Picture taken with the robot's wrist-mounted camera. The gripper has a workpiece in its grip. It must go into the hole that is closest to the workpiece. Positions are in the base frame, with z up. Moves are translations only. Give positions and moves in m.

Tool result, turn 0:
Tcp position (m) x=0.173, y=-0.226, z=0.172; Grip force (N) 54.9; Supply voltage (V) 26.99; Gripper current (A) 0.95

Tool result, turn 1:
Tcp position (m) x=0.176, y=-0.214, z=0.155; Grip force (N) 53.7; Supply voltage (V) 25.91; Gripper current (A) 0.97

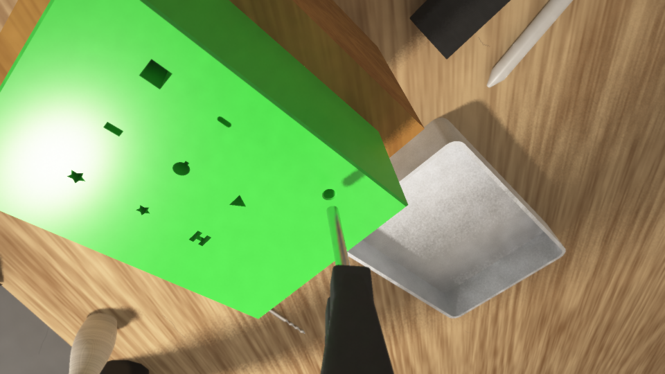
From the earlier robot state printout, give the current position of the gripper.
x=0.176, y=-0.214, z=0.155

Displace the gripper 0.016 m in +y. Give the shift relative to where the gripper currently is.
x=0.000, y=0.016, z=0.000

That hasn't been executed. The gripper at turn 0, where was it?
x=0.173, y=-0.226, z=0.172

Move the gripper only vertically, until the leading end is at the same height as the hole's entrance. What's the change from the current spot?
x=0.000, y=0.000, z=-0.006
